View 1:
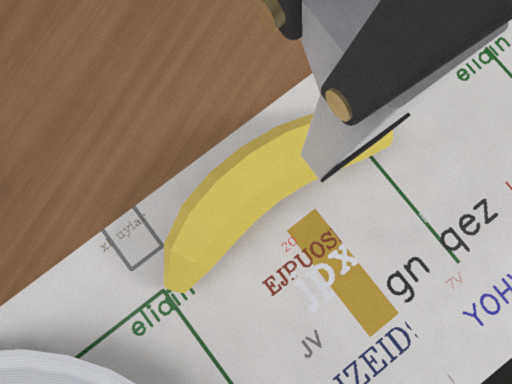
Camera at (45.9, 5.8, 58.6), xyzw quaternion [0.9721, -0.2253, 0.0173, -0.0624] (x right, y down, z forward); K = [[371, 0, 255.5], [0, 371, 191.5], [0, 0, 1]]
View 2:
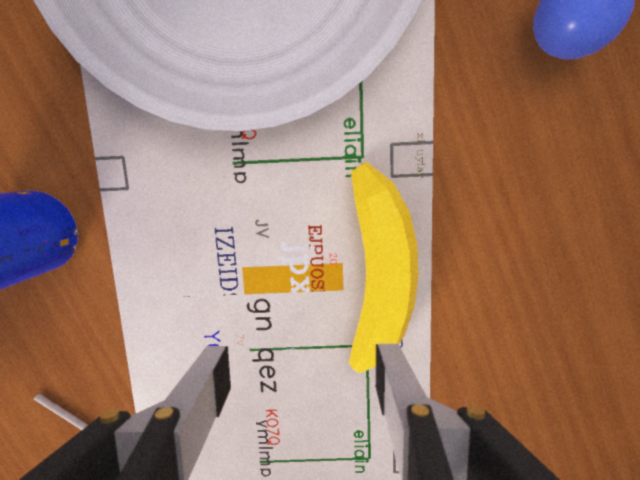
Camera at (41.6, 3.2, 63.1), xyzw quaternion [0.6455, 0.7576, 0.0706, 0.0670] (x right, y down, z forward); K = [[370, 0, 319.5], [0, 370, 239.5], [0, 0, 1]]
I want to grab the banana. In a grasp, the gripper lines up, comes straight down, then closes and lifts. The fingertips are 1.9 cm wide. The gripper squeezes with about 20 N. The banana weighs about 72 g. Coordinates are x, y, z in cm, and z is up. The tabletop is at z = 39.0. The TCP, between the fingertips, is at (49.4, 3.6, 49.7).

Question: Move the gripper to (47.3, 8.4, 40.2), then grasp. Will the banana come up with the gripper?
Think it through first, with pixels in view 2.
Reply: Open fingertips: (343, 270) and (434, 269)
Their height above the table: 1.2 cm
Way in: clear.
The fingers overlap it by 1.7 cm from their tips.
Width at the pads: 3.3 cm
Once gripped, the pads press on it head-on.
Weight: about 72 g
Center of mass: (384, 275), 0.5 cm horizontally from the middle of where it's gripped
The pads can hold that.
Answer: Yes
